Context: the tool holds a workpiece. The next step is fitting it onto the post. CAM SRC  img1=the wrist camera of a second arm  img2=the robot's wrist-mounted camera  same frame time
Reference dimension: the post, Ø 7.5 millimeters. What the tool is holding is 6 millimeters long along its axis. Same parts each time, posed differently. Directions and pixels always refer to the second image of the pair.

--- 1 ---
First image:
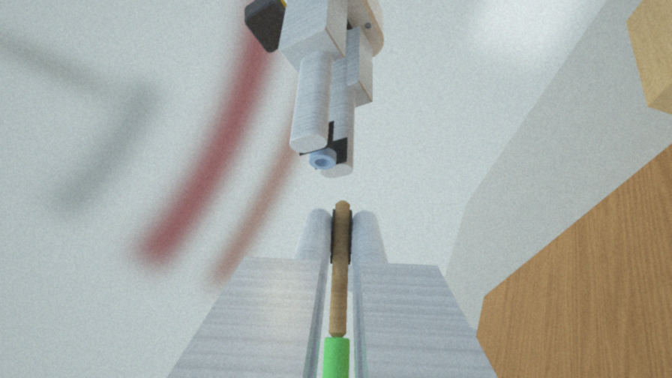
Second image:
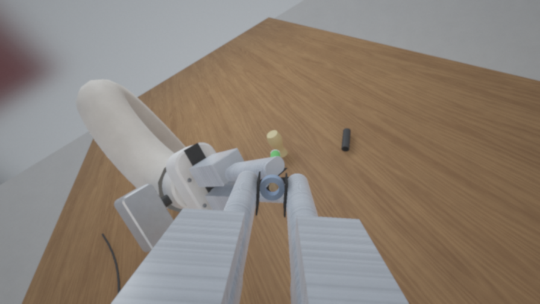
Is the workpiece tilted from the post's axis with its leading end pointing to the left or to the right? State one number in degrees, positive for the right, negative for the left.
0

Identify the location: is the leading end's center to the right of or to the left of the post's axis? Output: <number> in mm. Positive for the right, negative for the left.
-1

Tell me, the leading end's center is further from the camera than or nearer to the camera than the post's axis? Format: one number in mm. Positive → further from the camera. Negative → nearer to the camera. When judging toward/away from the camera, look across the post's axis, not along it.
-13
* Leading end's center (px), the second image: [272, 185]
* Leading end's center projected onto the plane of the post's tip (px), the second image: [273, 171]
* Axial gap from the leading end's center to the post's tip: 26 mm

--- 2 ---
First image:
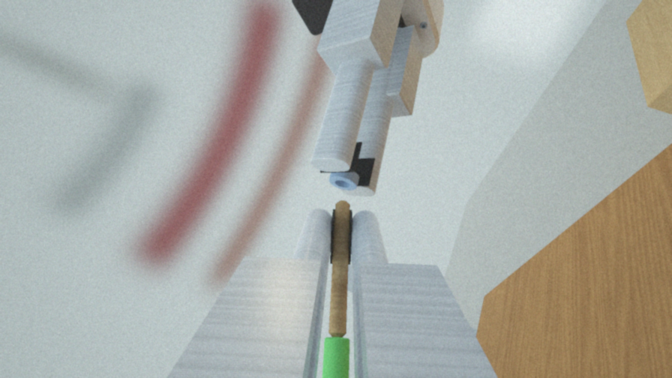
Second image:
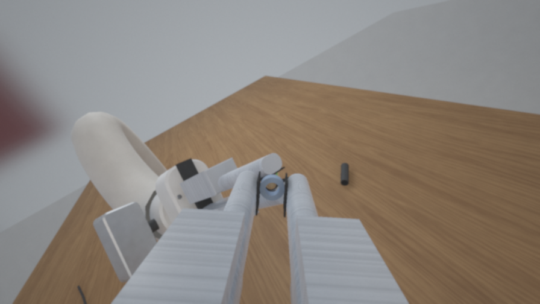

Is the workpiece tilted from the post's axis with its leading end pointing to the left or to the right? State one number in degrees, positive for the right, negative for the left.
-1

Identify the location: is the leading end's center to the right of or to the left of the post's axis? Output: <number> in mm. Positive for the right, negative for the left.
1

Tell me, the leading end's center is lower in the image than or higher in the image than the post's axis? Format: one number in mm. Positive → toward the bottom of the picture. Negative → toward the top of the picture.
-1
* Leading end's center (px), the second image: [272, 185]
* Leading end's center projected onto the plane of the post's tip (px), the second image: [272, 182]
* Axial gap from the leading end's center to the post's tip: 11 mm

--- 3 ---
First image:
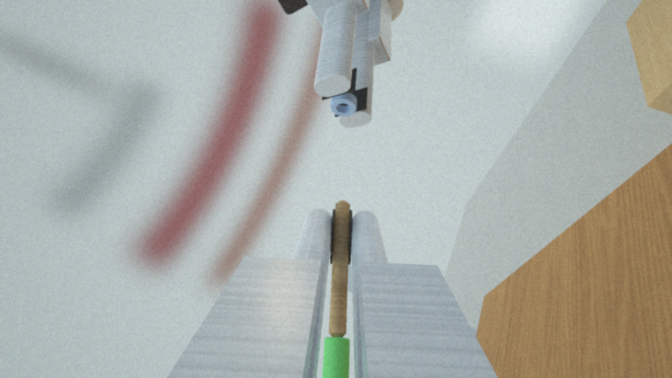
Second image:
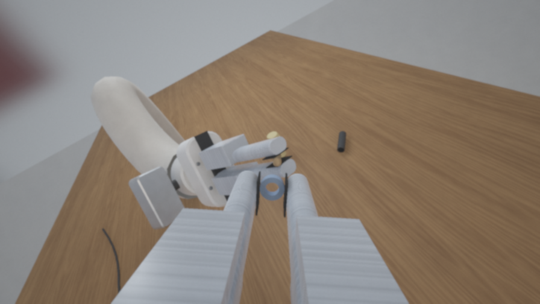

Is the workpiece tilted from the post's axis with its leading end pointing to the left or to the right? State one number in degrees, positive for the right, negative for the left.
0

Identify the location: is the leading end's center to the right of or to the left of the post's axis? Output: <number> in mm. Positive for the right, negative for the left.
-3

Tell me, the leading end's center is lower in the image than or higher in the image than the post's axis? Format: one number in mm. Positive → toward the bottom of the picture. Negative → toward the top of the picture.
-1
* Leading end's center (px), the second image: [272, 185]
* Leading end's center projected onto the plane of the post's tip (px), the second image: [273, 162]
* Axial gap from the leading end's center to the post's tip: 59 mm

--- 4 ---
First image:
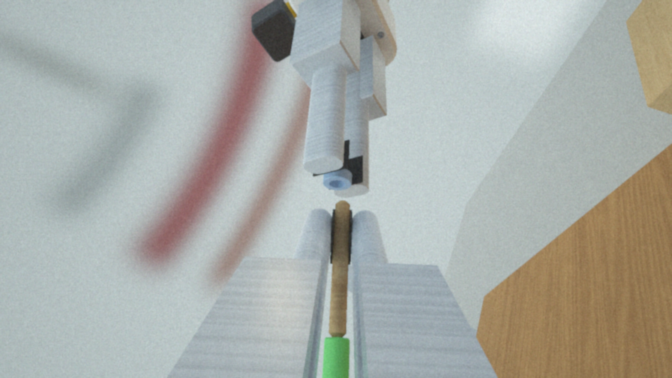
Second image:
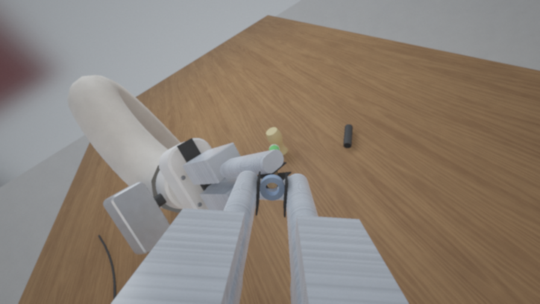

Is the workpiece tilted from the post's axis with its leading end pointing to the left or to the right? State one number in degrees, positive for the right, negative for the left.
0

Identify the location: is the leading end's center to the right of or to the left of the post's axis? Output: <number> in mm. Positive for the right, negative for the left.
0

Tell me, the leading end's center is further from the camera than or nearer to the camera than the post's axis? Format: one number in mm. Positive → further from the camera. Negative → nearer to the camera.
-4
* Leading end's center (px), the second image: [272, 185]
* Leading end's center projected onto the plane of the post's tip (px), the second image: [272, 179]
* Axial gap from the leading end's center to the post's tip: 11 mm
